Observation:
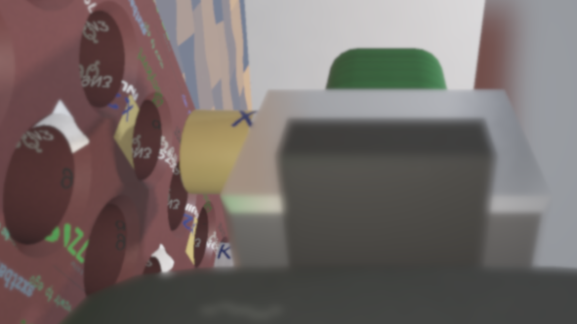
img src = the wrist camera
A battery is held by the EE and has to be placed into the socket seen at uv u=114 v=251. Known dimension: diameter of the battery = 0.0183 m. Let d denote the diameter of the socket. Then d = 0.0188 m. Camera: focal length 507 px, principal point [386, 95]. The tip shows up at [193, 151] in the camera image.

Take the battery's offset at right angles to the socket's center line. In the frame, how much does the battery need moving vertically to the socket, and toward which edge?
21.0 mm, toward the bottom edge
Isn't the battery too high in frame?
Yes
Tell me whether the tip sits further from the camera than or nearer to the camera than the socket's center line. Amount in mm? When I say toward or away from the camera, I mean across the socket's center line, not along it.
further, 3.8 mm
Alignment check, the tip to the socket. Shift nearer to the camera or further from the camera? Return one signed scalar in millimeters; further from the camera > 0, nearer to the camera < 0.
-3.8
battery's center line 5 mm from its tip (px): [216, 151]
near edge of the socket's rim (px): [90, 256]
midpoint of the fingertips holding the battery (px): [386, 145]
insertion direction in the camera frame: [-1.00, -0.03, -0.04]
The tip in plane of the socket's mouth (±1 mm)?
no
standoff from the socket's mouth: 12.3 mm
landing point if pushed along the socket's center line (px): [136, 149]
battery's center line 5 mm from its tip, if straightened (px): [216, 151]
